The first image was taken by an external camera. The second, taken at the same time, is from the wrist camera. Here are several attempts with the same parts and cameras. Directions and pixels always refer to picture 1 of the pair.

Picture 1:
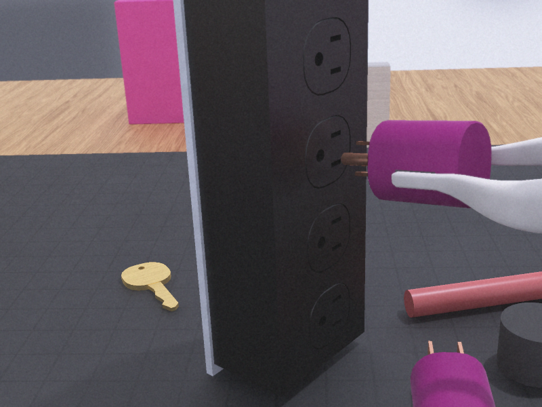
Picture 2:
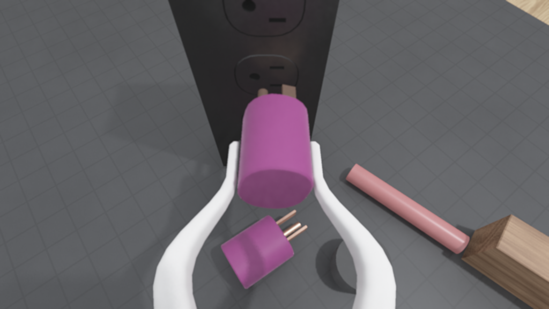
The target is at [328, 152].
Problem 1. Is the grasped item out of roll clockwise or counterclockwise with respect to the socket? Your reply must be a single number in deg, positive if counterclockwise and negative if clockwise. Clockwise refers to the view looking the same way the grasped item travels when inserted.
-15
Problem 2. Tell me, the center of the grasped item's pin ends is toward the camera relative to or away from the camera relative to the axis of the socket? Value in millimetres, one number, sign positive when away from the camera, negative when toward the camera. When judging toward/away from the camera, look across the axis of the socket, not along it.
+4.6
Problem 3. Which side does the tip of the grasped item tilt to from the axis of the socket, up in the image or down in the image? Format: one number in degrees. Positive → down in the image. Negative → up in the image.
+8

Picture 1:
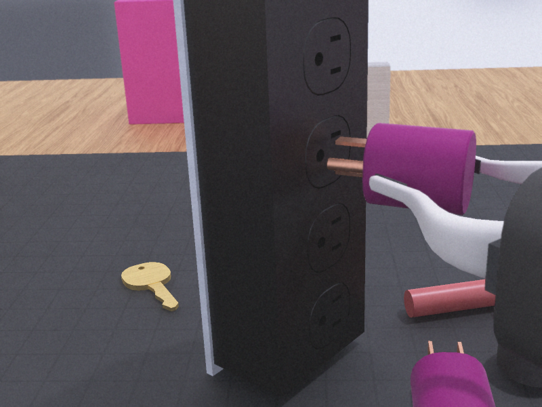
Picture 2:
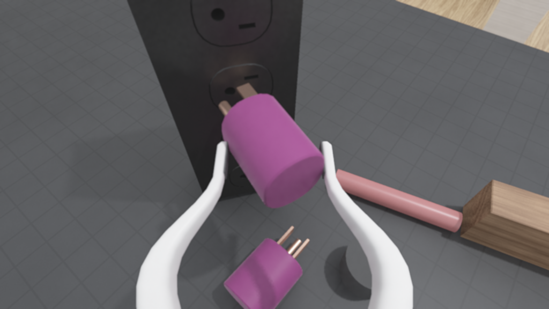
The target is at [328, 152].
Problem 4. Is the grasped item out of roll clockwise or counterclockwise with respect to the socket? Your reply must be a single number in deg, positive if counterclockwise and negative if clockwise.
0
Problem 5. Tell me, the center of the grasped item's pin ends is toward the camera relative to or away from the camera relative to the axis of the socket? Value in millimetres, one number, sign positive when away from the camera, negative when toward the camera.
-4.4
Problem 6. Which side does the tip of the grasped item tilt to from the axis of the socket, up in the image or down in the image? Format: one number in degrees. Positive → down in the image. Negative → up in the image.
+6

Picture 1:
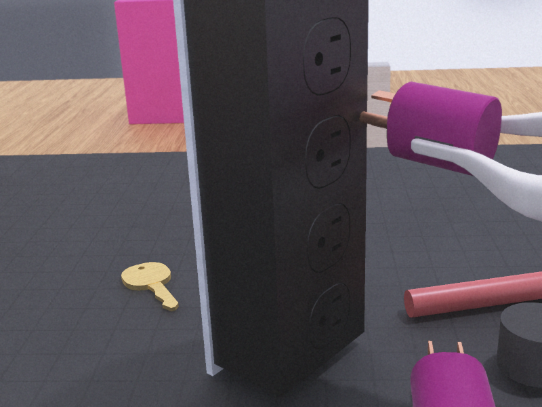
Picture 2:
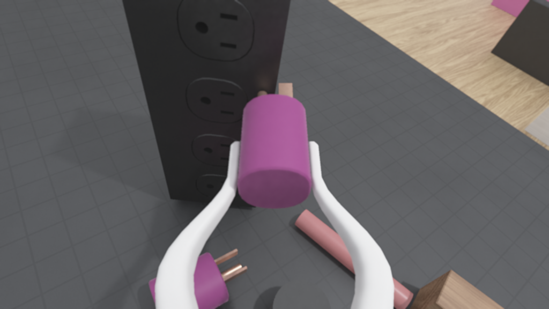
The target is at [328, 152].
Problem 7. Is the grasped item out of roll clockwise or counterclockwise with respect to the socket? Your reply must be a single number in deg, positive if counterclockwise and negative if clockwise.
+7
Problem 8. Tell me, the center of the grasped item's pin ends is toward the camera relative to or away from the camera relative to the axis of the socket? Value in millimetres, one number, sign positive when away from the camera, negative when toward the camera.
+22.8
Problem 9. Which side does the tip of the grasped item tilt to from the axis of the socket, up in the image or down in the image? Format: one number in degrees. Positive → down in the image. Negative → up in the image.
-2
